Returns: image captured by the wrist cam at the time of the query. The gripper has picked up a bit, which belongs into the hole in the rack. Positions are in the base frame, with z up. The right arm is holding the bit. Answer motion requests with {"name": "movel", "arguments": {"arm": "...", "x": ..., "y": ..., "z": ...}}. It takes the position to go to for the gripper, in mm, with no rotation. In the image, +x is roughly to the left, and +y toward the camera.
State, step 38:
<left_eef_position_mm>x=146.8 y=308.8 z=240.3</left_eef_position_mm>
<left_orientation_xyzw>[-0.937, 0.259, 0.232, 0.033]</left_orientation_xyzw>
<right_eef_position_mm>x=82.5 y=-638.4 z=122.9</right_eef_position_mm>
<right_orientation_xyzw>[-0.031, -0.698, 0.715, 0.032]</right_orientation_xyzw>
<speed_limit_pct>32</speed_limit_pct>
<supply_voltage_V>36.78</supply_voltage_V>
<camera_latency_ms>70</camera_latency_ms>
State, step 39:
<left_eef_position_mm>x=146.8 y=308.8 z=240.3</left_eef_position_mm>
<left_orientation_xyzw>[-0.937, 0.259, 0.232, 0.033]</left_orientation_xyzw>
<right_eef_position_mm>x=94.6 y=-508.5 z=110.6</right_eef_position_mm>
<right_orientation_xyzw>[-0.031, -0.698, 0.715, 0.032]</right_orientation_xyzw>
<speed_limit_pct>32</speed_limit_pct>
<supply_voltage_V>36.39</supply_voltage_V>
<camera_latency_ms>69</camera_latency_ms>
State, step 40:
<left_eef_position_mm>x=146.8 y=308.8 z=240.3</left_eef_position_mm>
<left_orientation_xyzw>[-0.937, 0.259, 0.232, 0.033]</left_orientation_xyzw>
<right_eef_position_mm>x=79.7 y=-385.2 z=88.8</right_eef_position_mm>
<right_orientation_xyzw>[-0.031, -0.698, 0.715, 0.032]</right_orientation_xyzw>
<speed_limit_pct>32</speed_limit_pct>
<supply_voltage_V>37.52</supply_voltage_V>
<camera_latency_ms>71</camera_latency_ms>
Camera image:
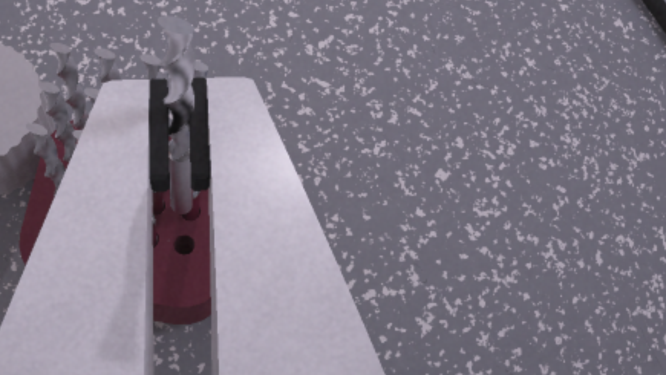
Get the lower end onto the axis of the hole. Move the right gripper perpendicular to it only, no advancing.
{"name": "movel", "arguments": {"arm": "right", "x": 79.3, "y": -386.2, "z": 88.8}}
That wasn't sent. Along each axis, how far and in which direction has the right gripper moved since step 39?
x=-14.9 y=123.3 z=-21.8
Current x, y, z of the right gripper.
x=79.7 y=-385.2 z=88.8
